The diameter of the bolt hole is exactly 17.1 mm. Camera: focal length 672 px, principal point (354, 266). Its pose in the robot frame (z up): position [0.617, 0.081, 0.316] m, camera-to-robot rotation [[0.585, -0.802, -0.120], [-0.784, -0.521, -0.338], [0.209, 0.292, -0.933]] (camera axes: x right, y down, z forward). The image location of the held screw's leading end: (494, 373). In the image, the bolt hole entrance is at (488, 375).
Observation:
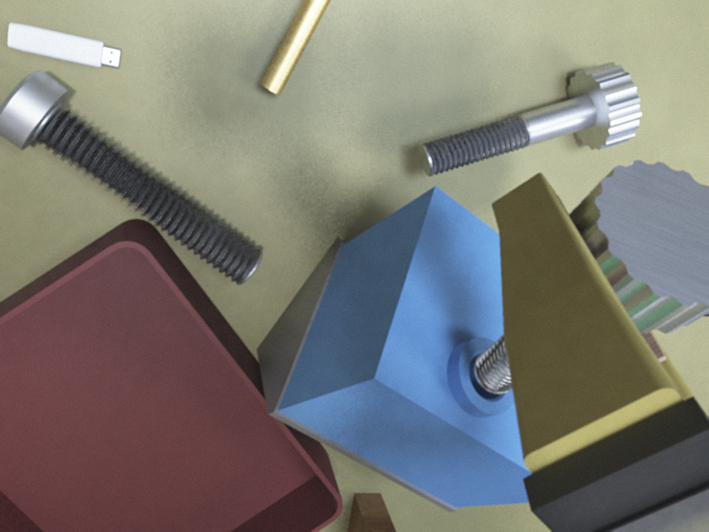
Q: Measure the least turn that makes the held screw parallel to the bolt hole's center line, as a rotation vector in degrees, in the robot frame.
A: [15, 1, -14]

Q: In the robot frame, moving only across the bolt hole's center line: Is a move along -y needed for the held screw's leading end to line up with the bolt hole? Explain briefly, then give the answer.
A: Move toward the bottom of the picture ≈ 0.3 mm, along [-0.58, -0.63, 0.52]
Move to the far side ≈ 3.6 mm, along [0.47, -0.78, -0.42]
y: 0.3 × -0.63 + 3.6 × -0.78 = -3.0 mm
Answer: Yes

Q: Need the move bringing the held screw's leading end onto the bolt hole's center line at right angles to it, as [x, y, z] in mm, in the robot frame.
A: [1.5, -3.0, -1.3]

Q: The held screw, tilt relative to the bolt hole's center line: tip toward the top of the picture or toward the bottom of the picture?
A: Down

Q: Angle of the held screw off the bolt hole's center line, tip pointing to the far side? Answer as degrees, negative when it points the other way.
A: 17

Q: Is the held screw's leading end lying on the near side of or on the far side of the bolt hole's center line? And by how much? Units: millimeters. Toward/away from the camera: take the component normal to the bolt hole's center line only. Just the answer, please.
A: Near side, 3.6 mm
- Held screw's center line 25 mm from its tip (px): (526, 347)
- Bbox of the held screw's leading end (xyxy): [474, 353, 513, 393]
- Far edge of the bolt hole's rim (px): (504, 371)
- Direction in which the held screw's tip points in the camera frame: [-0.23, 0.46, 0.86]
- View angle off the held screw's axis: 32°
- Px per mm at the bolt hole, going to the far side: 1.9
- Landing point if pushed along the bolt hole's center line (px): (481, 376)
